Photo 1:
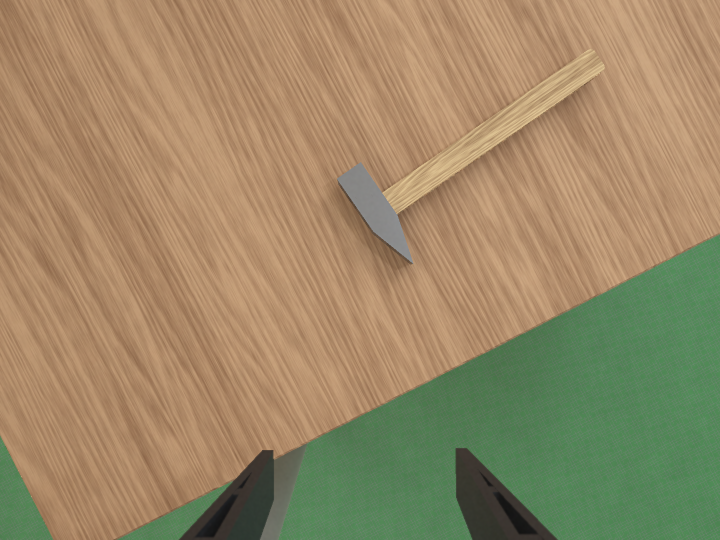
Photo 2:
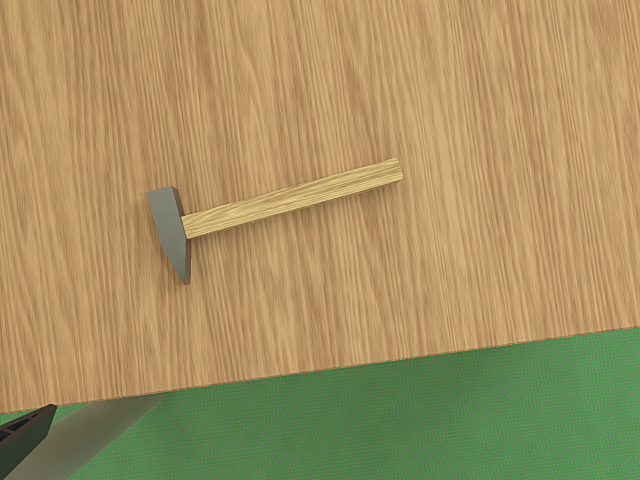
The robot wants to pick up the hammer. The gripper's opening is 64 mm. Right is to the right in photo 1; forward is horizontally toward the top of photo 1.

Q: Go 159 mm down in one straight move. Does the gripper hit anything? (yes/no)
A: no
